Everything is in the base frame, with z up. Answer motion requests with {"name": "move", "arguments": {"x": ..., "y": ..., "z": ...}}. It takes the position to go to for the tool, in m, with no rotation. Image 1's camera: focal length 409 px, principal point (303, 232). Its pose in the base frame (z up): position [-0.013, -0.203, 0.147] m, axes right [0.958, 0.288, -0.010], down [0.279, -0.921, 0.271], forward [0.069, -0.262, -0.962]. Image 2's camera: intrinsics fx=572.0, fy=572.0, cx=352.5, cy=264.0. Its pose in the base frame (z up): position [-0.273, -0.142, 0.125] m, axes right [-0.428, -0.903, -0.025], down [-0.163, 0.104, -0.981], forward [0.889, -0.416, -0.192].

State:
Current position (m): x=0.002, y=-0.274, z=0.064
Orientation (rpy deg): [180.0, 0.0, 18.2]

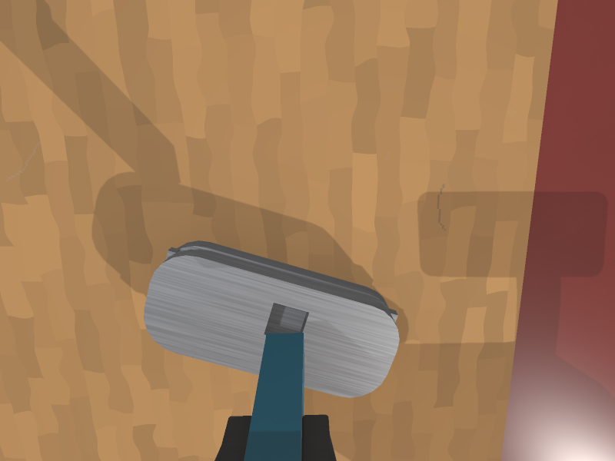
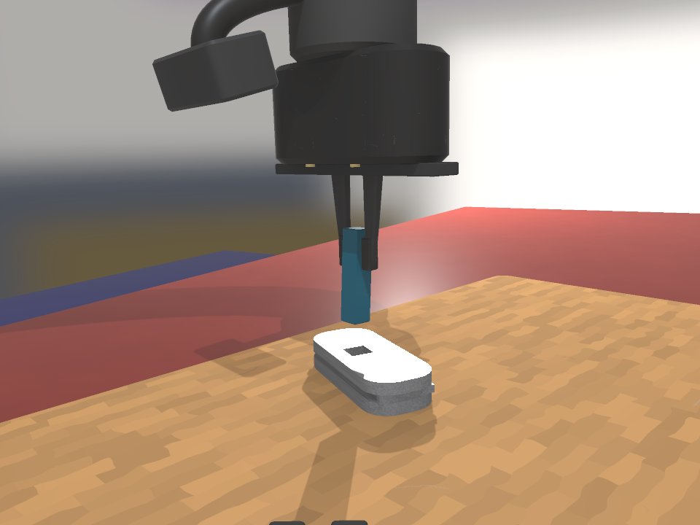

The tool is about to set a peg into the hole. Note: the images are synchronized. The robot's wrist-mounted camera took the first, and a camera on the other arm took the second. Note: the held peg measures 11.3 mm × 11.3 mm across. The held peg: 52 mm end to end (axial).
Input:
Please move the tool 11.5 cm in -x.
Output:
{"name": "move", "arguments": {"x": -0.113, "y": -0.274, "z": 0.064}}
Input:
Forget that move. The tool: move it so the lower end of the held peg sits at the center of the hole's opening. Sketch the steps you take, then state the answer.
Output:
Now at x=0.002, y=-0.274, z=0.064
Move by x=0.000, y=-0.001, z=-0.017
x: 0.002 + 0.000 = 0.002
y: -0.274 - 0.001 = -0.275
z: 0.064 - 0.017 = 0.047
Answer: {"name": "move", "arguments": {"x": 0.002, "y": -0.275, "z": 0.047}}
